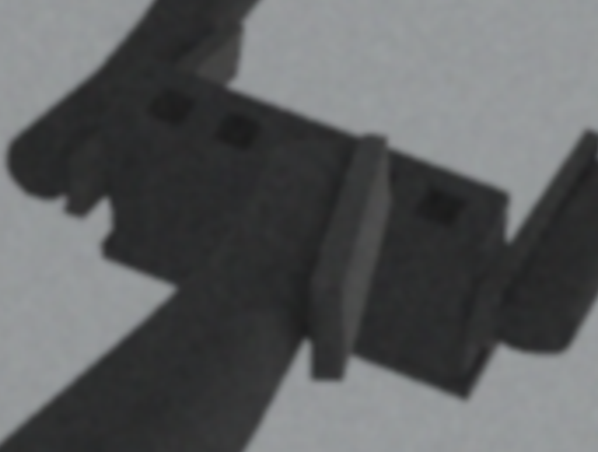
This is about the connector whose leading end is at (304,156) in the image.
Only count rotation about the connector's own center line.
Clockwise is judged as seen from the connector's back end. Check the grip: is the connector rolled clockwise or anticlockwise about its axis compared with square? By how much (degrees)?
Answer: 4° anticlockwise
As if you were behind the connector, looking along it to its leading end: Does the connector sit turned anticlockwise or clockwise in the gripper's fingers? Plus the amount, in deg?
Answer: 4° anticlockwise
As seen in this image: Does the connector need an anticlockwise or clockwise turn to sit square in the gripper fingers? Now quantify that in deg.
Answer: 4° anticlockwise
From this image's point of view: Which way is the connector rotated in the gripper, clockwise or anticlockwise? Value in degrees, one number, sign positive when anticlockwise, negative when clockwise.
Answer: -4
